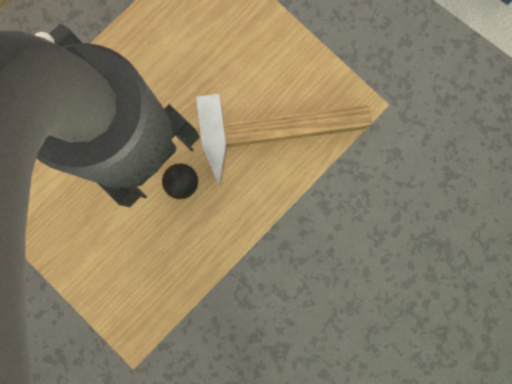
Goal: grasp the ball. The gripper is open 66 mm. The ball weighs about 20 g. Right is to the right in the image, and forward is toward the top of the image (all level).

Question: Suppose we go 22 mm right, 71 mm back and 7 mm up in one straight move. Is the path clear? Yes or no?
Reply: Yes
